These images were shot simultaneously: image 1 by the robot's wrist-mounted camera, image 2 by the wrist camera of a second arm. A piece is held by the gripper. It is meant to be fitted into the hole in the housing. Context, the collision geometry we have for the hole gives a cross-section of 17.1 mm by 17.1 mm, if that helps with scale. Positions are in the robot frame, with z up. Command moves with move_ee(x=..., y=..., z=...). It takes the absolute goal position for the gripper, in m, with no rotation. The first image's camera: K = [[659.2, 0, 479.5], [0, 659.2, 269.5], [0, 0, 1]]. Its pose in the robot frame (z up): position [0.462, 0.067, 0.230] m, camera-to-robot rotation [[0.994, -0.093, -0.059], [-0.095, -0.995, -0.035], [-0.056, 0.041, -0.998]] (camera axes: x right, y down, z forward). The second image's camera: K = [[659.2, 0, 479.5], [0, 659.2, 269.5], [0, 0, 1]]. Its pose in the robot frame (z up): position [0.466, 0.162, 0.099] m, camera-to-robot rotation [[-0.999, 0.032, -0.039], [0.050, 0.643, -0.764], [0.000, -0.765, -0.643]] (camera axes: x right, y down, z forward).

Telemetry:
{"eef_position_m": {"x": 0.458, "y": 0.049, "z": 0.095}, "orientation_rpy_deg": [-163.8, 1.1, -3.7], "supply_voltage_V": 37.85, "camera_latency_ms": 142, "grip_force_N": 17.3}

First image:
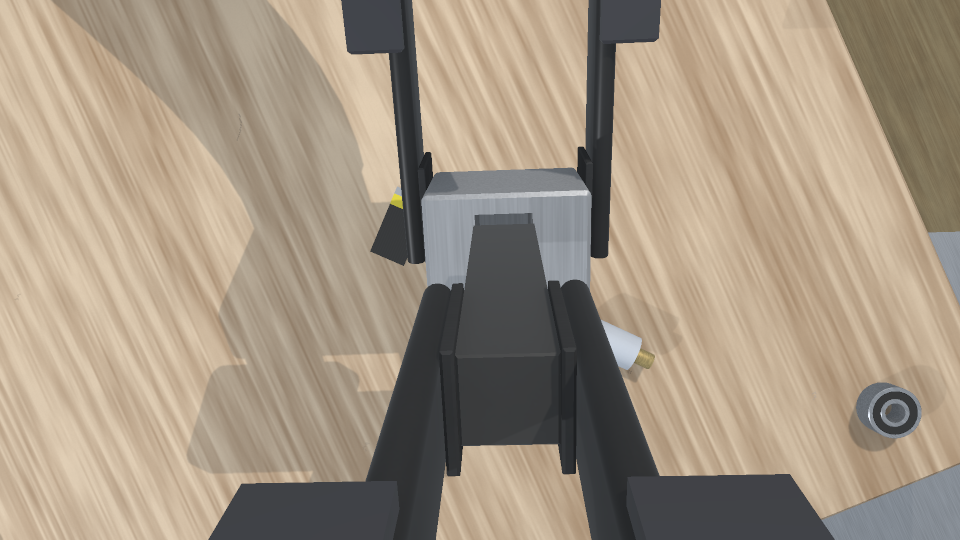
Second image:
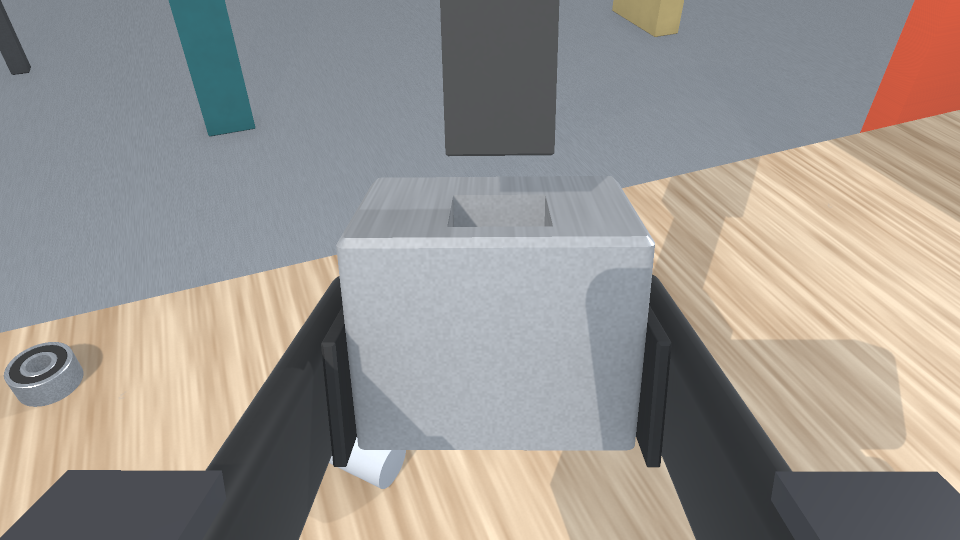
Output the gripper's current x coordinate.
0.458
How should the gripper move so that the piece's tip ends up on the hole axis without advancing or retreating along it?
move_ee(x=0.458, y=0.049, z=0.095)
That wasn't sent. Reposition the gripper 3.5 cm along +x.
move_ee(x=0.493, y=0.049, z=0.095)
